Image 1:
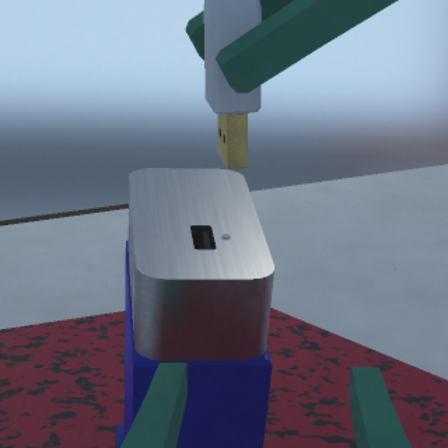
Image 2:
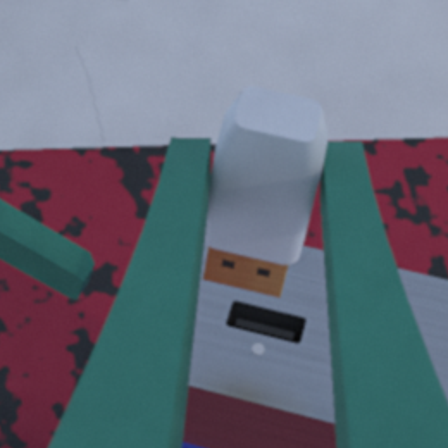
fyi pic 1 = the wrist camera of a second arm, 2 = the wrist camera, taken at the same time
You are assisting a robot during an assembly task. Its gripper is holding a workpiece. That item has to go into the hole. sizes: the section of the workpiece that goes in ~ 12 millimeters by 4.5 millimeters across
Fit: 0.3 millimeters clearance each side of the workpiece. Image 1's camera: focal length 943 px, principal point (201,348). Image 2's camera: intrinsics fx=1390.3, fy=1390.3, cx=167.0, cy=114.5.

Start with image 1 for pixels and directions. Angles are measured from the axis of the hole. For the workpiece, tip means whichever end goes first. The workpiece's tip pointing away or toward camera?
toward
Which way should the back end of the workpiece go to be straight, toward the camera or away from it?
Toward the camera, by 4°.
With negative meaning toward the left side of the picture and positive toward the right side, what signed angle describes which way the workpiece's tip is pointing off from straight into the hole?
+4°
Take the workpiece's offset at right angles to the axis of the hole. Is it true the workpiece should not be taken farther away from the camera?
No
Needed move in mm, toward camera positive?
-2.3 mm
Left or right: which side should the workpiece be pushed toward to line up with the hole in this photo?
left
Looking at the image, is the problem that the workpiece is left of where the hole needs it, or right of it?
It's right of it.
